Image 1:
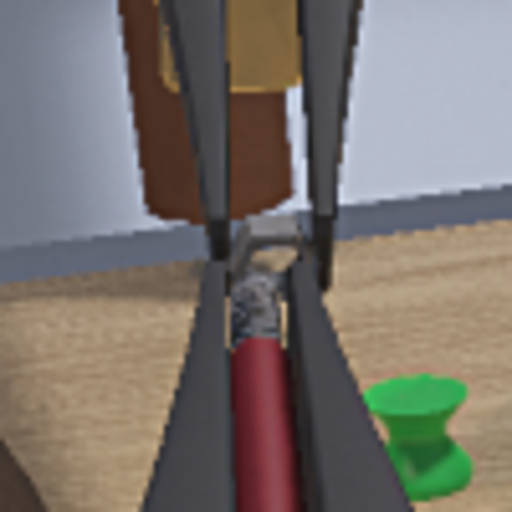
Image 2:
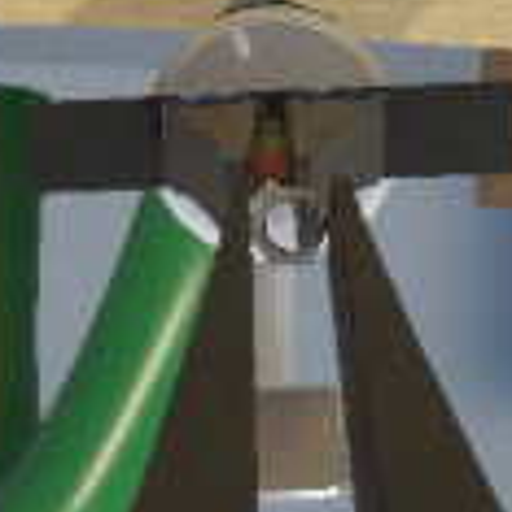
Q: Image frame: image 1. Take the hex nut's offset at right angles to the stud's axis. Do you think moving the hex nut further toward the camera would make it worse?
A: Yes
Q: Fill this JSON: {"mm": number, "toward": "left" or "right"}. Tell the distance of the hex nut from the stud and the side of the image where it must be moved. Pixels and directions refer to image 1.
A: {"mm": 2.8, "toward": "left"}
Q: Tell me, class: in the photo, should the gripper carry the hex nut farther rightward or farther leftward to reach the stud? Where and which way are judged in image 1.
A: It should carry it farther leftward.
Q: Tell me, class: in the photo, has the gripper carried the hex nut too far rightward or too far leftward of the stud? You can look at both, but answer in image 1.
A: It has carried it too far rightward.
